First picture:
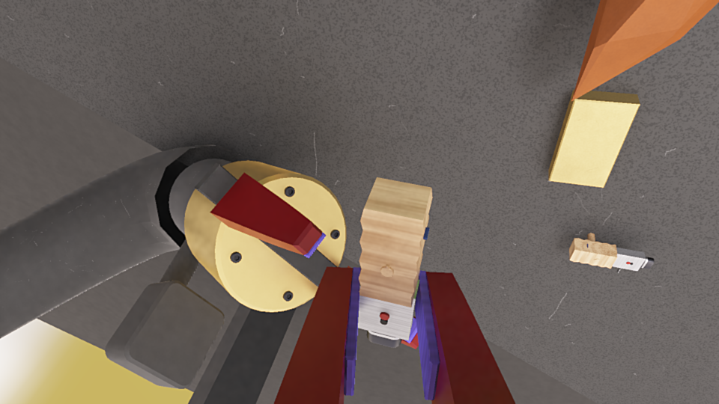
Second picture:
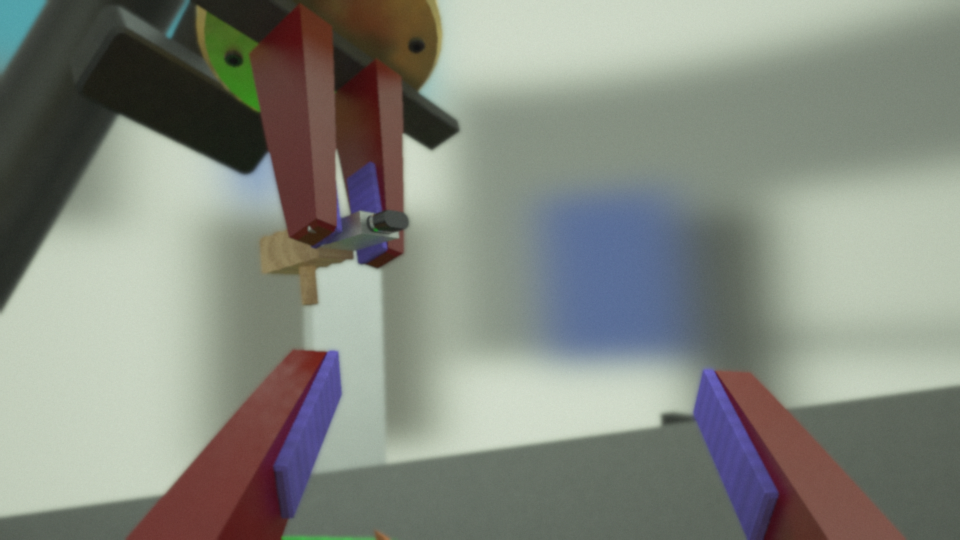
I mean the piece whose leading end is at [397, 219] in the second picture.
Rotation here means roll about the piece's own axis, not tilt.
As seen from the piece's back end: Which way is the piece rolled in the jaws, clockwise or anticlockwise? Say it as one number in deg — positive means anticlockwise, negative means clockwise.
-13.0
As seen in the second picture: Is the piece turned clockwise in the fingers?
No
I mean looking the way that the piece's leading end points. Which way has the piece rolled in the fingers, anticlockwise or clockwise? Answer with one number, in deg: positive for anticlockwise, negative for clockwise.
-13.0
